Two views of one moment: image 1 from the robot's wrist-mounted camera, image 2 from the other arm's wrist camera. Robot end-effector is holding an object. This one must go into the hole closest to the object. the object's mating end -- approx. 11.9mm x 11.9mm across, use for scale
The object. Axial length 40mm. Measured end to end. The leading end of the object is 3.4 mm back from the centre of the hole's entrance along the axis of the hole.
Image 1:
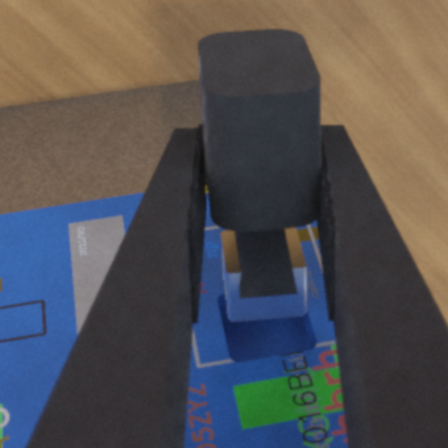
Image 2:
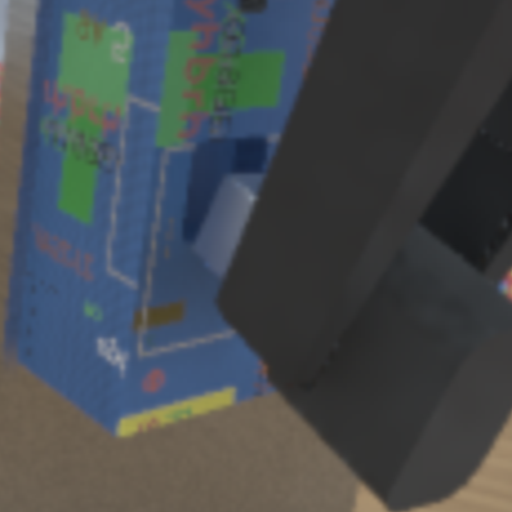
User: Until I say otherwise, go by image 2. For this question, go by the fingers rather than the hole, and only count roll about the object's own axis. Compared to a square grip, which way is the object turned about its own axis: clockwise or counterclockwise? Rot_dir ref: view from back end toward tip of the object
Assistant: counterclockwise

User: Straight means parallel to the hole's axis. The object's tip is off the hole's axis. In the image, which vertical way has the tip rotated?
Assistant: Up

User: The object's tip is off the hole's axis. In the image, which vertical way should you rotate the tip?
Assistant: Down

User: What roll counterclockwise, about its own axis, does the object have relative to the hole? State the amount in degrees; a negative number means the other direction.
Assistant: -5

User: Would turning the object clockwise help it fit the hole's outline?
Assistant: No.

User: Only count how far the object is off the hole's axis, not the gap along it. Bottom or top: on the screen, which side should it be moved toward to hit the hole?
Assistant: top

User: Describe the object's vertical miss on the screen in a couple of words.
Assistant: Too far down

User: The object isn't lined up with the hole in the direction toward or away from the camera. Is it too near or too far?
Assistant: Too far

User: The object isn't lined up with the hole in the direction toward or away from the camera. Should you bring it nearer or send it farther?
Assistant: Nearer
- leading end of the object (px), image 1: [263, 297]
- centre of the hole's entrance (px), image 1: [266, 320]
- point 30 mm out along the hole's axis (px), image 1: [262, 181]
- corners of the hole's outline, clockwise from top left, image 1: [216, 294], [298, 280], [319, 348], [231, 363]
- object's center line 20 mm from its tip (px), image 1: [260, 184]
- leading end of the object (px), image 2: [241, 210]
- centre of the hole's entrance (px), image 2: [225, 188]
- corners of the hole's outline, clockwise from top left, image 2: [194, 142], [270, 134], [255, 231], [180, 243]
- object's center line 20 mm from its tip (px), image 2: [344, 305]
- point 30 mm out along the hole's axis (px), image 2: [410, 271]
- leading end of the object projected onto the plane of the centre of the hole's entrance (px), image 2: [223, 202]
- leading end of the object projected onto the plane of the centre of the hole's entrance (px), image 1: [264, 311]
